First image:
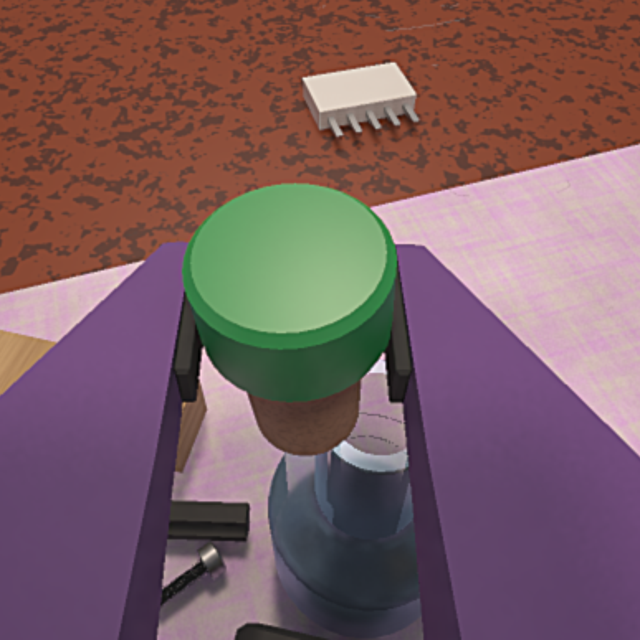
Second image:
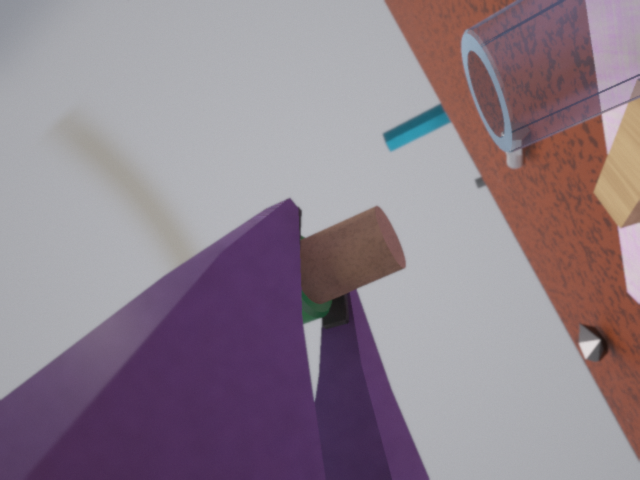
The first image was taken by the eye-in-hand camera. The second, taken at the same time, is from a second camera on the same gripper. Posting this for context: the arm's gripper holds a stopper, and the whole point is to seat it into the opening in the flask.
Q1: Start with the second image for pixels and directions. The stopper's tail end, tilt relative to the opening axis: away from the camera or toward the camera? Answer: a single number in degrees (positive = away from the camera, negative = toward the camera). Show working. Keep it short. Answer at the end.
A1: If it were straight, the stopper would be seen about 100° from end-on
It's seen about 101° from end-on
Its tail end leans 101 - 100 = 1° away from the camera, so its tip points toward the camera
So: 1
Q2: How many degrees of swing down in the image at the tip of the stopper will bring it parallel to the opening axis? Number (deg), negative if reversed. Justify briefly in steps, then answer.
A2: Tip at [391, 236]
20 mm back along its center line: [309, 272]
If it were straight, that would be at [306, 269]
The difference has a component of 4.2 px down in the image
At about 4.45 px/mm, that's 4.2 / 4.45 = 0.9 mm
Its tail end leans asin(0.9 / 20) = 3° that way, so its tip points up in the image
So: 3
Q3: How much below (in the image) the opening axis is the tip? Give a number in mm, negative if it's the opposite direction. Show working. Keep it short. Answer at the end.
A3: Tip at [391, 236], opening at [485, 95]
Gap along the axis ≈ 24.2 mm
Pushed straight in, it lands at [523, 185]
Its miss has a component of 97.4 px down in the image
Scale that way ≈ 5.81 px/mm
Offset = 97.4 / 5.81 = 16.8 mm
So: 16.8
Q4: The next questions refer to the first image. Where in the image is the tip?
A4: [306, 405]
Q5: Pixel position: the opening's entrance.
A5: [378, 412]
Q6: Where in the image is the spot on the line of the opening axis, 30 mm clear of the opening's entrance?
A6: [394, 305]
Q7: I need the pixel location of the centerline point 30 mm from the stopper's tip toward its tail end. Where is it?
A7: [289, 258]
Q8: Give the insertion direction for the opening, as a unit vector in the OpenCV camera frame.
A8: [0.01, 0.66, 0.75]
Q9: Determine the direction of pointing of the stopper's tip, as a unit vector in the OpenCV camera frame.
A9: [0.05, 0.65, 0.76]
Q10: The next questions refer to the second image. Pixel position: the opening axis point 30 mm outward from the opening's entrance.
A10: [333, 171]
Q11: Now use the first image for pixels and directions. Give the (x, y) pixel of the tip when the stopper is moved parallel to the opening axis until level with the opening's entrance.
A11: [308, 480]
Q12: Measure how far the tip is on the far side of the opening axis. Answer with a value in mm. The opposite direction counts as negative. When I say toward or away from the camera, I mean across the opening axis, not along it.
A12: -13.1
